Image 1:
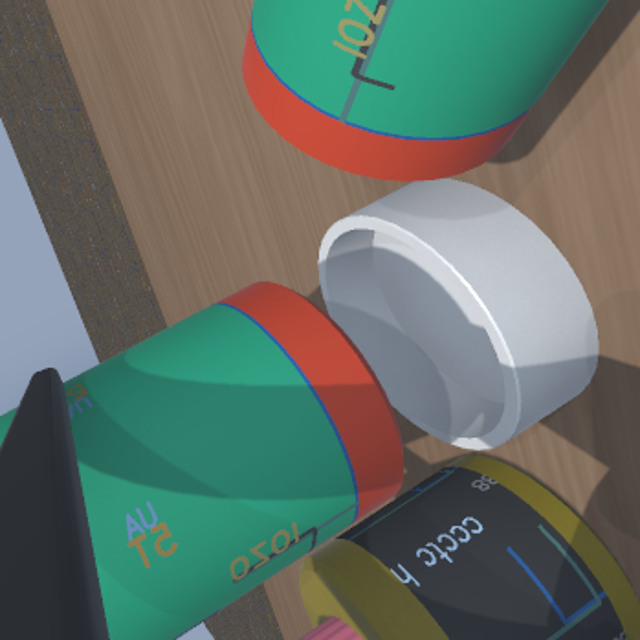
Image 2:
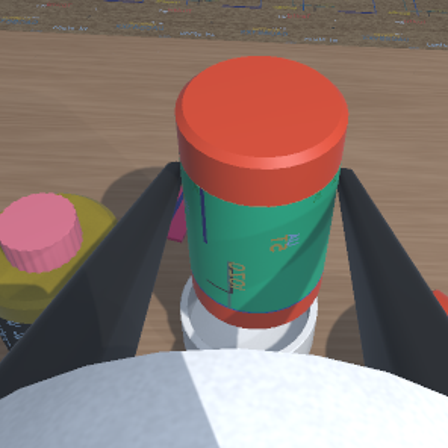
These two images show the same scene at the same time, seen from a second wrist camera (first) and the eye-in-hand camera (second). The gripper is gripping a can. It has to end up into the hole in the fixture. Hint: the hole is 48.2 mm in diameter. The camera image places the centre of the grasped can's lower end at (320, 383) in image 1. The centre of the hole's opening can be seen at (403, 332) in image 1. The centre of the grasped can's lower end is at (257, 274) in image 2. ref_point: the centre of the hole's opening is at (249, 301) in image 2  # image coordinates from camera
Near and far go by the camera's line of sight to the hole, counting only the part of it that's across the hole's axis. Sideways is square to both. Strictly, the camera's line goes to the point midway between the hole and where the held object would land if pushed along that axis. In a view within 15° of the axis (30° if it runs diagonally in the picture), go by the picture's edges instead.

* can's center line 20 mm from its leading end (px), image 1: (236, 432)
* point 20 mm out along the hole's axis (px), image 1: (329, 375)
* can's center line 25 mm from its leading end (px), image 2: (258, 230)
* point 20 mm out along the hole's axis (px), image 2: (249, 271)
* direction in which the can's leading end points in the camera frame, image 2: [-0.06, 0.70, 0.71]
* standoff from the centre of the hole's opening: 25 mm
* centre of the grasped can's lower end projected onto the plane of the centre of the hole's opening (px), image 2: (256, 312)
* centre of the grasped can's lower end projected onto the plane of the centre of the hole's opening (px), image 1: (417, 326)

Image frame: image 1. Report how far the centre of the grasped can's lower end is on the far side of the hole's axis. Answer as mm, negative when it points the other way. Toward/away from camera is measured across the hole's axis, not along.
-5

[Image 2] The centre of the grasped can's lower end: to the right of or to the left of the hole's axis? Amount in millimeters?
3 mm right

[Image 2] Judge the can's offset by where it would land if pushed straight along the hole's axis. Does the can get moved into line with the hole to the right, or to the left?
left
